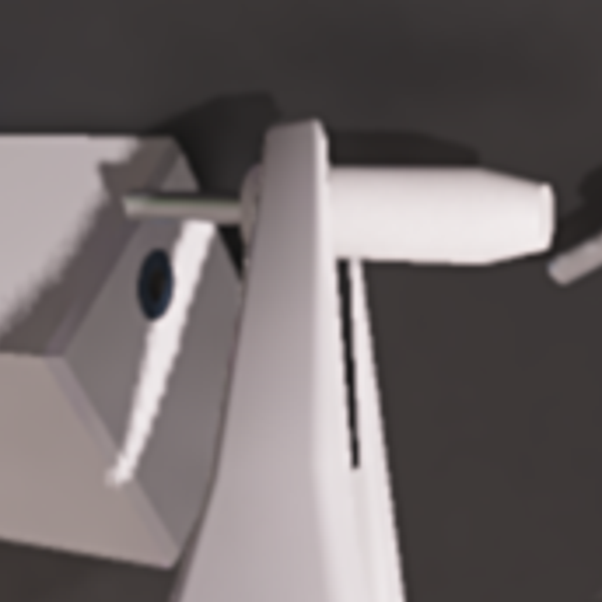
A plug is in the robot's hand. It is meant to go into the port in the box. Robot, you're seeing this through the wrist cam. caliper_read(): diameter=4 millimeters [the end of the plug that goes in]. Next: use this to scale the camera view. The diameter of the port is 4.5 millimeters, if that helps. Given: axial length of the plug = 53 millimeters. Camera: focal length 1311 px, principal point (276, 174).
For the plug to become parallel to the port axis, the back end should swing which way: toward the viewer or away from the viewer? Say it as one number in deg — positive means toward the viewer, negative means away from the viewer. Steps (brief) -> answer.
If it were straight, the plug would be seen about 57° from end-on
It's seen about 60° from end-on
Its back end leans 60 - 57 = 3° away from the viewer, so its leading end points toward the viewer
Final answer: 3

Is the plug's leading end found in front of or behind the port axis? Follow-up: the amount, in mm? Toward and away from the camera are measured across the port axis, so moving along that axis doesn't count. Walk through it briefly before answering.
Leading end at (129, 205), port at (156, 285)
Gap along the axis ≈ 1.3 mm
Pushed straight in, it lands at (120, 204)
Its miss has a component of 40.6 px toward the viewer
Scale that way ≈ 4.18 px/mm
Offset = 40.6 / 4.18 = 9.7 mm
Final answer: in front, 9.7 mm

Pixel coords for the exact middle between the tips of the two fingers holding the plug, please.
(313, 180)

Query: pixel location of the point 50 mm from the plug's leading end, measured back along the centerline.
(522, 216)

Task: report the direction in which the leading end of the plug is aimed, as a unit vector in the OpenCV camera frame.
[-0.92, -0.02, 0.40]

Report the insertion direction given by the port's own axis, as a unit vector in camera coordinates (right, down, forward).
[-0.89, -0.02, 0.45]

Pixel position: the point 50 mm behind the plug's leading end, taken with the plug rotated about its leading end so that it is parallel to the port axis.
(515, 217)
